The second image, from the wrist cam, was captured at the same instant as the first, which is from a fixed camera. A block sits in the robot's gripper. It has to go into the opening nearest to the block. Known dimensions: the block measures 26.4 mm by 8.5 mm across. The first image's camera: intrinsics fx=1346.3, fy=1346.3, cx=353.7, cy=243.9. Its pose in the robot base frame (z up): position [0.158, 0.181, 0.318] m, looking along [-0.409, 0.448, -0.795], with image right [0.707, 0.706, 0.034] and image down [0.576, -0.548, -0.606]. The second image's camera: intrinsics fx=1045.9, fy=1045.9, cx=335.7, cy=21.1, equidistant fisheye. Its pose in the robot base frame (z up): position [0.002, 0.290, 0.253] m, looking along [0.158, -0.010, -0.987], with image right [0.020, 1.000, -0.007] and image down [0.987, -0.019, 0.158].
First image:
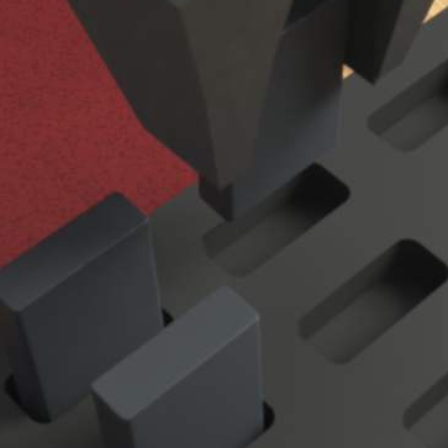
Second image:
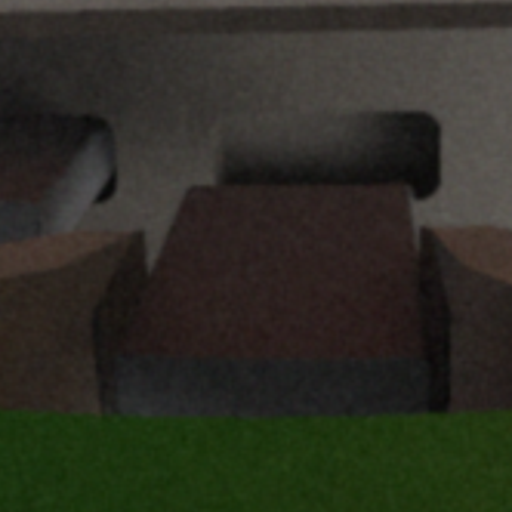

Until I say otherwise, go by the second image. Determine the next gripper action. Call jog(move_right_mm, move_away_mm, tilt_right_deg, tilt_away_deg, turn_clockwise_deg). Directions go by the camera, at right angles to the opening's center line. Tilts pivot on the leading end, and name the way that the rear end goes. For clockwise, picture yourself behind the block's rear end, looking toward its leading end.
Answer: jog(2.8, -2.2, 1, -3, 0)

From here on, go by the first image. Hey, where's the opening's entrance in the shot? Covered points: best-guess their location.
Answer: [276, 217]

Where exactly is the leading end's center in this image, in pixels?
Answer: [269, 168]

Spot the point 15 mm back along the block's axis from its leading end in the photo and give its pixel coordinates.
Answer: [270, 114]

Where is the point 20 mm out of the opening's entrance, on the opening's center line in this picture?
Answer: [274, 147]

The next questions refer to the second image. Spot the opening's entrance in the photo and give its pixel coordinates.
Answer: [326, 158]

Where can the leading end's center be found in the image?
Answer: [298, 218]

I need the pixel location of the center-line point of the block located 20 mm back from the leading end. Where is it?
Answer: [286, 296]

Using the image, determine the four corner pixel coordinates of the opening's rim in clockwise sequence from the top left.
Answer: [210, 113], [441, 110], [441, 200], [215, 203]

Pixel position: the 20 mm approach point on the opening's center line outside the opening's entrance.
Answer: [324, 207]

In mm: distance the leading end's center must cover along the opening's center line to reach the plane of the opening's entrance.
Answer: 18 mm

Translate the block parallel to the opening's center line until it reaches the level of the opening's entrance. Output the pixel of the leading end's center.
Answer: [304, 172]

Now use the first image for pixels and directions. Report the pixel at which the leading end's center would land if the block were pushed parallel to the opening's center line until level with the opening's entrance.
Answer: [271, 232]

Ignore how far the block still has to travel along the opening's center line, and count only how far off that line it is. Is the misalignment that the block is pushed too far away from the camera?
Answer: No

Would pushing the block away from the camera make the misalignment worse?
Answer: No
